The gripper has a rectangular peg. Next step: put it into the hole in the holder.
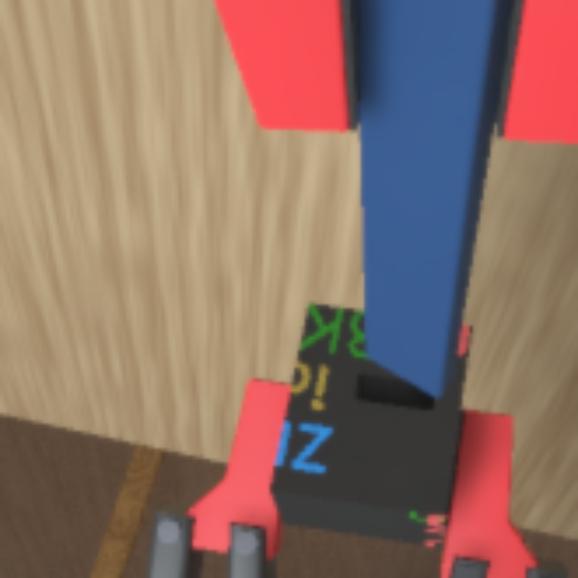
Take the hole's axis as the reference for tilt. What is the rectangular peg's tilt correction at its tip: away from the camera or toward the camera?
The tip needs 2° away from the camera.

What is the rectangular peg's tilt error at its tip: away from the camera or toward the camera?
The tip is off by 2° toward the camera.

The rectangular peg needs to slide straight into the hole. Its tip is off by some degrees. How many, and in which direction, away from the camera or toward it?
2 degrees, toward the camera.

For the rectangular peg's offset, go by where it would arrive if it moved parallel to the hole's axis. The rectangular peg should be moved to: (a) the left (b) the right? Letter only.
a

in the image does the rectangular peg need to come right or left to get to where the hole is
left

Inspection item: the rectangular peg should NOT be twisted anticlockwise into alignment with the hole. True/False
False

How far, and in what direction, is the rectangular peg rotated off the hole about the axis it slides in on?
24 degrees clockwise

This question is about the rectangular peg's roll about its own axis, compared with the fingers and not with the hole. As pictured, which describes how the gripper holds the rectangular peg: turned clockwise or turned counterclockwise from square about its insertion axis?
It's held turned clockwise from square.

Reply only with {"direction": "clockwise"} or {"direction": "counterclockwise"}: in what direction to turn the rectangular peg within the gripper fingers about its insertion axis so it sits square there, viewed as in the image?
{"direction": "counterclockwise"}

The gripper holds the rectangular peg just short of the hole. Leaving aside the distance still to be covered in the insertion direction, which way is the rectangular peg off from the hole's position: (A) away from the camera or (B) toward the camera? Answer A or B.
B
